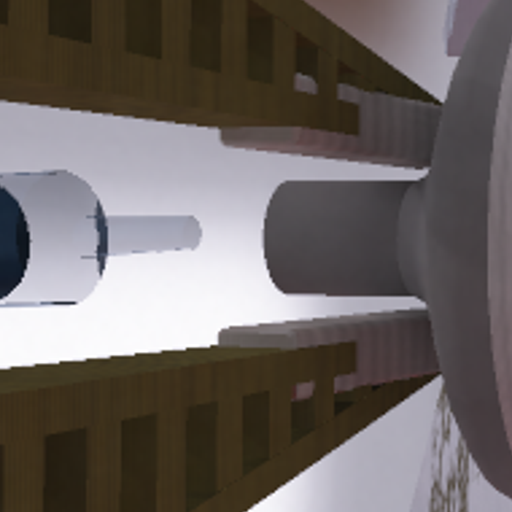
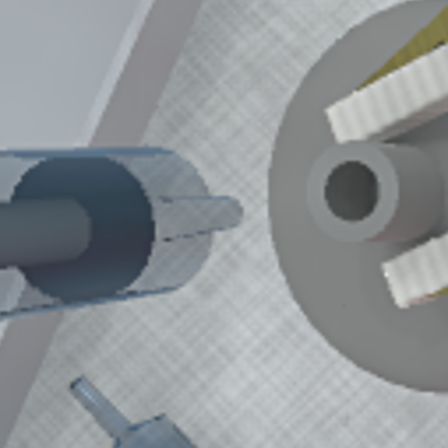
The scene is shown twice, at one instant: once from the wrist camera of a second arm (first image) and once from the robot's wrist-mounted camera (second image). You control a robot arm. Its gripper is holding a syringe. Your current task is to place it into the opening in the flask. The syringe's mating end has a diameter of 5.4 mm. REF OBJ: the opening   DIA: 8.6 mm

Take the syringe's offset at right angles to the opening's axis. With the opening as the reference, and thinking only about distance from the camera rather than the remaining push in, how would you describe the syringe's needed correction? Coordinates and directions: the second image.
Closer to the camera
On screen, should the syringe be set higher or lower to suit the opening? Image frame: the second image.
higher
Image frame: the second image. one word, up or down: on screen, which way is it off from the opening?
down
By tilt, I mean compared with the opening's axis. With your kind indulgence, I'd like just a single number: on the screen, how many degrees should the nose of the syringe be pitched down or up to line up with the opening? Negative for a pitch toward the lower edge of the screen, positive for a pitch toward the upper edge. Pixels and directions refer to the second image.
-3°
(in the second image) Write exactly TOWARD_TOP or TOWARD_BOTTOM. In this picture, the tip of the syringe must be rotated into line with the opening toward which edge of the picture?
TOWARD_BOTTOM
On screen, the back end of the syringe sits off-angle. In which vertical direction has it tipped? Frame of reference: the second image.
Down
